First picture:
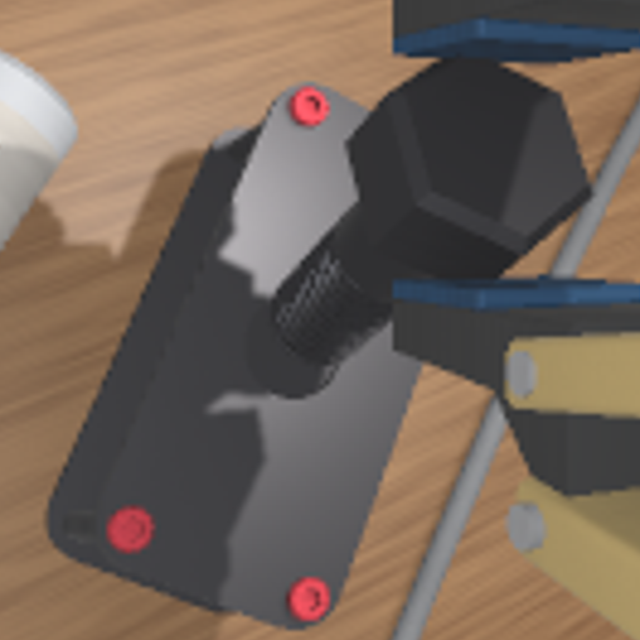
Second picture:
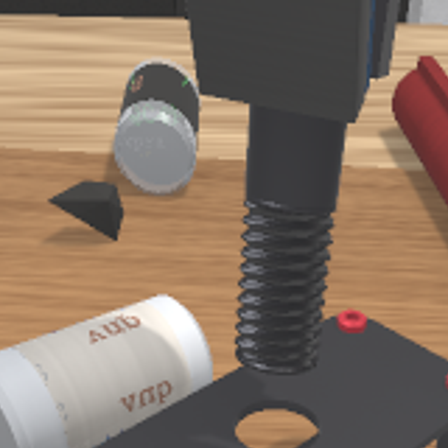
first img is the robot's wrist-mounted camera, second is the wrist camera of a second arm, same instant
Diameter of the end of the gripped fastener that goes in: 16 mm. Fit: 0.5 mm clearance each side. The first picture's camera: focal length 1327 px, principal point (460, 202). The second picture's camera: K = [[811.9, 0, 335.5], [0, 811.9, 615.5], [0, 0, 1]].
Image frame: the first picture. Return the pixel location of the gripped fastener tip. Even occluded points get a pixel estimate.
(315, 320)
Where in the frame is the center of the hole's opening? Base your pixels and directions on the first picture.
(294, 347)
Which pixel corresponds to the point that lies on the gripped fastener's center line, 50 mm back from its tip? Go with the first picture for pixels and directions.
(459, 179)
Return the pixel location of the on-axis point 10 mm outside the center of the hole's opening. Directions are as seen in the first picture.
(318, 341)
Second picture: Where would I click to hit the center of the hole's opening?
(277, 426)
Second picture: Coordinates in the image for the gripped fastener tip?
(275, 360)
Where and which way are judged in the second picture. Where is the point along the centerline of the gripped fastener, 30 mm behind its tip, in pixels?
(292, 181)
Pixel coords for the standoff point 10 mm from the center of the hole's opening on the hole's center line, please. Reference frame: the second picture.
(278, 383)
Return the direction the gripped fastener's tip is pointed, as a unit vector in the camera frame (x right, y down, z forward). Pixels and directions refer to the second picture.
[-0.14, 0.79, 0.60]
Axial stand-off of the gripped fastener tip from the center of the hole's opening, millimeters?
13 mm
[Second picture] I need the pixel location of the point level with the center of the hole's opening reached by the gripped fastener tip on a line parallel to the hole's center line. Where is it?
(274, 416)
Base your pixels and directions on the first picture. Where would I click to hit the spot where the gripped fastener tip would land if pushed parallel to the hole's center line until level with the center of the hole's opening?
(284, 329)
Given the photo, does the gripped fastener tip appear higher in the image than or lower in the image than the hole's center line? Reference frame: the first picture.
Higher
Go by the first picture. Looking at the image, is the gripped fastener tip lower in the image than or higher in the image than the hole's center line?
Higher
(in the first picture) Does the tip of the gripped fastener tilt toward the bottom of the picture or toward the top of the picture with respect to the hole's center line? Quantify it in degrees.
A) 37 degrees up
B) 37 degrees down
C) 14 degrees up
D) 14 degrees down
D
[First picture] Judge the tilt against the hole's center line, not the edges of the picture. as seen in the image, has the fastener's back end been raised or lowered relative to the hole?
it's been raised.
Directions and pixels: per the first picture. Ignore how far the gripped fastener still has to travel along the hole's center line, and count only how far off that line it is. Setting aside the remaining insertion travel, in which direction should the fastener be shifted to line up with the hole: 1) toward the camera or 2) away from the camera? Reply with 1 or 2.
2
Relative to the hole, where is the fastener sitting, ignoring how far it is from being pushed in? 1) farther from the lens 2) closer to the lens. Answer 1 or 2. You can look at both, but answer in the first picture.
2
